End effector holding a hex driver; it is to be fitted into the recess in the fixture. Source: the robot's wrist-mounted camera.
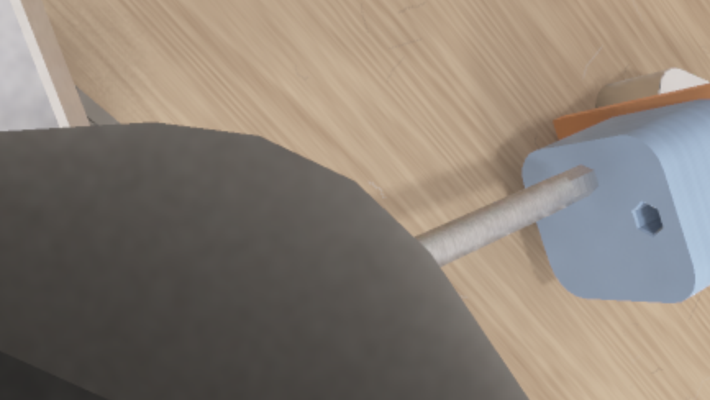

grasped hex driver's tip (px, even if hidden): (586, 179)
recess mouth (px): (647, 219)
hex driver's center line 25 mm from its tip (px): (519, 209)
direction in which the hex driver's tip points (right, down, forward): [0.76, -0.29, 0.58]
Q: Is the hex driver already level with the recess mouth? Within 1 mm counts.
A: no
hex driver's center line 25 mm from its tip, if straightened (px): (509, 216)
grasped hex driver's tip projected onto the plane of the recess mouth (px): (608, 168)
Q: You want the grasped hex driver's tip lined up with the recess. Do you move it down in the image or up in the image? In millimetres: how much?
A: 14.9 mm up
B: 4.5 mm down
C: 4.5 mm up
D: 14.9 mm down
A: D
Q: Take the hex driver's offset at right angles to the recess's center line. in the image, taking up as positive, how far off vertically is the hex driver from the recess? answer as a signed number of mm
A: +14.9 mm
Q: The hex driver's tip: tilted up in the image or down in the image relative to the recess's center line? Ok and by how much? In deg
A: 0°
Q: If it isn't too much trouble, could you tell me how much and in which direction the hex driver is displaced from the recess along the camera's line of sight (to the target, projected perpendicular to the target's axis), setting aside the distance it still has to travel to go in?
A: 3.3 mm away from the camera
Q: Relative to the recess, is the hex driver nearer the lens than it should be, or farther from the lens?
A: Farther
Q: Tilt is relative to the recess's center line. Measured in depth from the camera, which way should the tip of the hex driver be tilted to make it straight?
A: Toward the camera
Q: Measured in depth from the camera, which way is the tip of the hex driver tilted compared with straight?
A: Away from the camera
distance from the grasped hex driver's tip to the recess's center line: 15.3 mm
